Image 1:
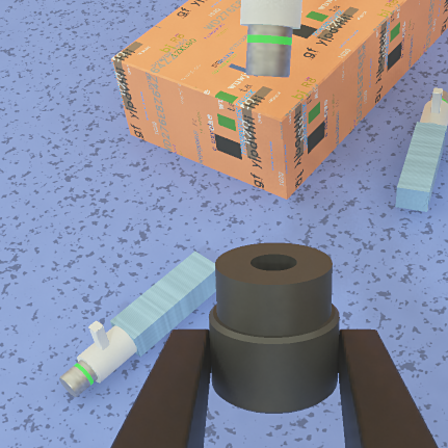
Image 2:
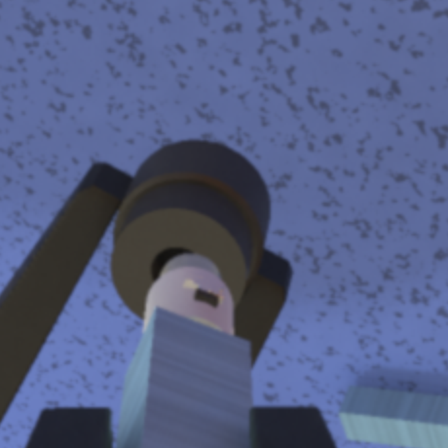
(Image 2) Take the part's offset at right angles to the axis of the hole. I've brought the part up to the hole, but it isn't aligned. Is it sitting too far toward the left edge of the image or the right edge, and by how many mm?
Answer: The right edge, 2.1 mm
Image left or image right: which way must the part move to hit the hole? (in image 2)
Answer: Image left
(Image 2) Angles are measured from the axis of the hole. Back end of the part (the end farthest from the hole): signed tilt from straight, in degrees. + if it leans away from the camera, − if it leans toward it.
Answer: -7.0°
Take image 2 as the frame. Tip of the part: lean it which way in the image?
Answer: Right
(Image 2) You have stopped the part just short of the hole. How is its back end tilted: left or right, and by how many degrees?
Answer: Right, 5.4°
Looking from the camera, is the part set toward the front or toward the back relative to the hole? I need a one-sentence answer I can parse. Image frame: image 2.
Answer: It is set toward the front.
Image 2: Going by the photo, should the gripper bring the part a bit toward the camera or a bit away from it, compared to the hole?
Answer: A bit away from the camera, 14.8 mm.
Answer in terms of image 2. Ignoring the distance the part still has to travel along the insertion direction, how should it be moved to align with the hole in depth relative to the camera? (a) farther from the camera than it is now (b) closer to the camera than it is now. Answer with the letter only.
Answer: a
